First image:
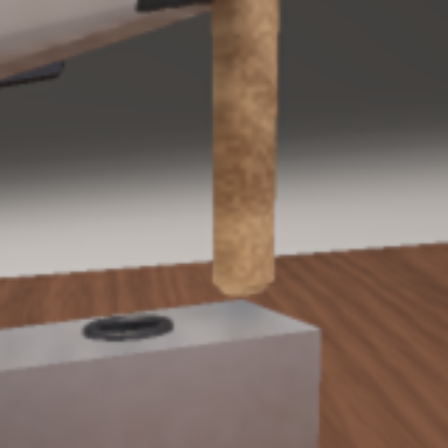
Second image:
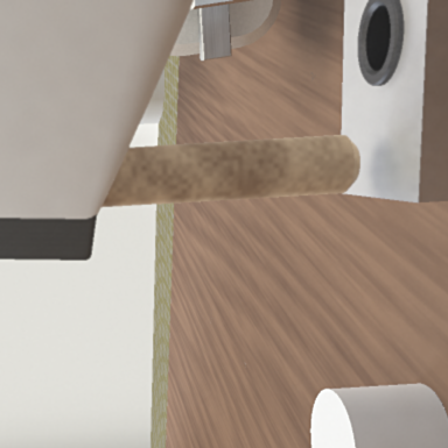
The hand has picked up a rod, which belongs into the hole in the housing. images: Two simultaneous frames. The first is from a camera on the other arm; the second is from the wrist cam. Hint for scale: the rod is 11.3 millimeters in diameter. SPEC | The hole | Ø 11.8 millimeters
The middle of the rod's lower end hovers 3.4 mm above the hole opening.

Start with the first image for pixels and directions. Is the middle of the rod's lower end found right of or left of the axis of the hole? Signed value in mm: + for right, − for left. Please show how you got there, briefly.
Tip at (243, 291), hole at (127, 323)
Gap along the axis ≈ 3.4 mm
Pushed straight in, it lands at (243, 309)
Its miss has a component of 115.9 px right
Scale that way ≈ 5.29 px/mm
Offset = 115.9 / 5.29 = 21.9 mm
Answer: 21.9

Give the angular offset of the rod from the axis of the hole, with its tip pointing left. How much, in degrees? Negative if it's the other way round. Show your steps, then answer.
Tip at (243, 291)
30 mm back along its center line: (244, 125)
If it were straight, that would be at (243, 126)
The difference has a component of 1.1 px right
At about 5.69 px/mm, that's 1.1 / 5.69 = 0.2 mm
Its tail end leans asin(0.2 / 30) = 0° that way
Answer: 0

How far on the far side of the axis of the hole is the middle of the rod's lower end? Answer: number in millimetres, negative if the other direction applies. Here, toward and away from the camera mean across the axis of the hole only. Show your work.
The first image: tip at (243, 291), hole at (127, 323)
The second image: tip at (353, 163), hole at (375, 38)
Let g be the gap along the axis, d the offset away from the first image's camera, and s the offset to the right in the first image
s ≈ 21.9 mm
In the first image it looks 4.5 mm out along the axis: 0.98 g + 0.19 d - 0.01 s = 4.5
In the second image it looks 2.3 mm out along the axis: 0.92 g - 0.38 d + 0.09 s = 2.3
Solving: g = 3.4 mm, d = 7.3 mm
Answer: 7.3
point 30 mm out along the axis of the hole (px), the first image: (120, 158)
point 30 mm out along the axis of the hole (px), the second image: (217, 46)
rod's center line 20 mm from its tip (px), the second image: (251, 169)
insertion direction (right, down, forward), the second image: [1.00, -0.06, 0.02]
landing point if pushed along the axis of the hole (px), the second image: (370, 162)
